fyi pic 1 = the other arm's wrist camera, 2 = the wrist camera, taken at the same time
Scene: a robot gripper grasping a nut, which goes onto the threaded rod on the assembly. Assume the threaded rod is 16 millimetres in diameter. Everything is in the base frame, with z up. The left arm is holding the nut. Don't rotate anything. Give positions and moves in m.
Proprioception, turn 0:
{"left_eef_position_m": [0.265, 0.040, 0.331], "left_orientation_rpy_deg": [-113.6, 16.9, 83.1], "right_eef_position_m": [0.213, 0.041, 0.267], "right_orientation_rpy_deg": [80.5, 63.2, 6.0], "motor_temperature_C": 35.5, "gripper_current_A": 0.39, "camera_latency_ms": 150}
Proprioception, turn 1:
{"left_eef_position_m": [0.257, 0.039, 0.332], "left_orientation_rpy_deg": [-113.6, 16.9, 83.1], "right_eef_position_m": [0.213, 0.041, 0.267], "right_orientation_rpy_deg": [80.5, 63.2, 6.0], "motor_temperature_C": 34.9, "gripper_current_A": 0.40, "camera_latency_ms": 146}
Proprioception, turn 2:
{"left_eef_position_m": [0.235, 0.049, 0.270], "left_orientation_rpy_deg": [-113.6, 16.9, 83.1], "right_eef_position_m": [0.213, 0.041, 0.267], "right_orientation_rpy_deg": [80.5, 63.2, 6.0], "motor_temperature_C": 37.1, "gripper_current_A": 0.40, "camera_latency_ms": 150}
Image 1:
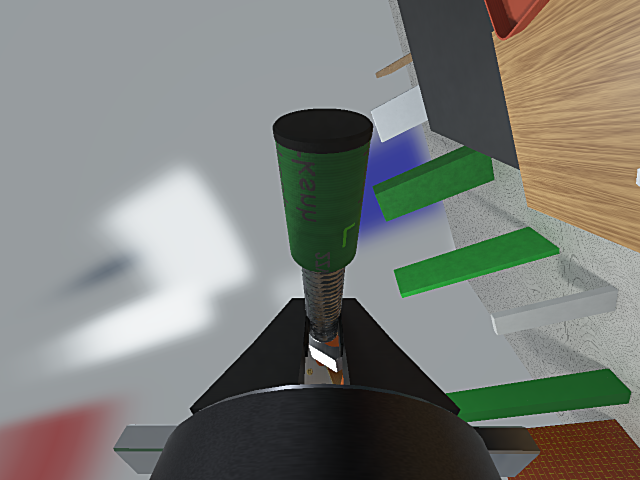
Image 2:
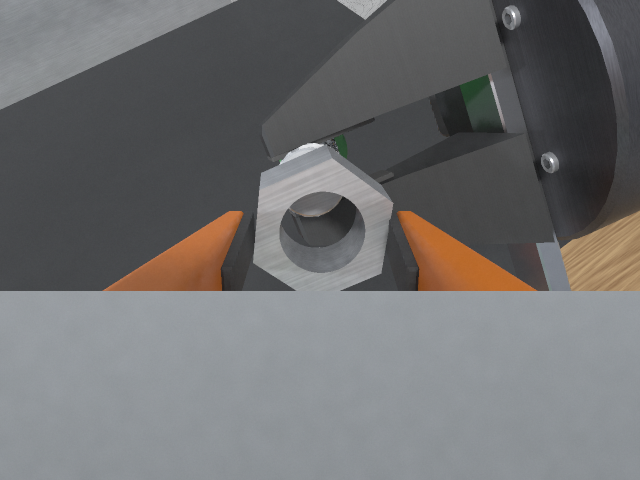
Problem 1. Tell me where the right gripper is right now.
[0.213, 0.041, 0.267]
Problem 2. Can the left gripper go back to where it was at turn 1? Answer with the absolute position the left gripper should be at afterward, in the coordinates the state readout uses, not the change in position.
[0.257, 0.039, 0.332]
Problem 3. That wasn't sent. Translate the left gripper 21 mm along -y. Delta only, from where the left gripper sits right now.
[0.000, -0.021, 0.000]
